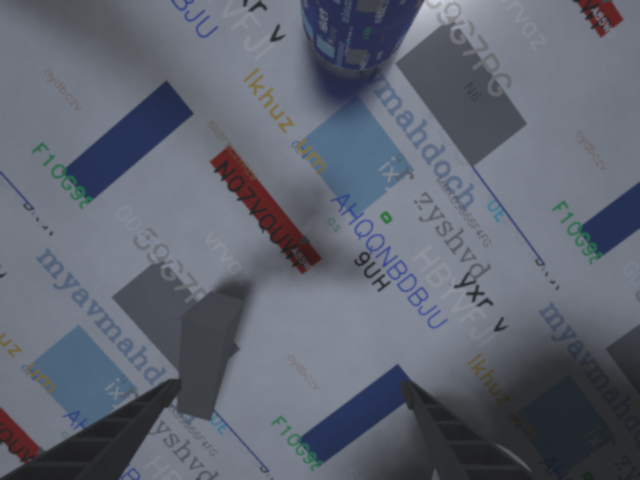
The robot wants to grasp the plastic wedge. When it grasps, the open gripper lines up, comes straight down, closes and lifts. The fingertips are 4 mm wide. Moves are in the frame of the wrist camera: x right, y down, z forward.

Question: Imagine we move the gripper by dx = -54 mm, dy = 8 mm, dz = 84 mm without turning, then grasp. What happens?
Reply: It's held firmly, and lifts cleanly.

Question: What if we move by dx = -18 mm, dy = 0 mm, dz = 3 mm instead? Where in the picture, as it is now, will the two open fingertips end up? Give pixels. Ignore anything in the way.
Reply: [141, 380] and [355, 382]

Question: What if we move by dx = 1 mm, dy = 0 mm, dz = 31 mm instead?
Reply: [208, 358] and [388, 360]

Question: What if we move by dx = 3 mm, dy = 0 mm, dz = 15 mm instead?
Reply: [201, 370] and [399, 372]

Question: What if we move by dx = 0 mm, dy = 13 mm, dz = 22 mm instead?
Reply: [199, 392] and [389, 393]
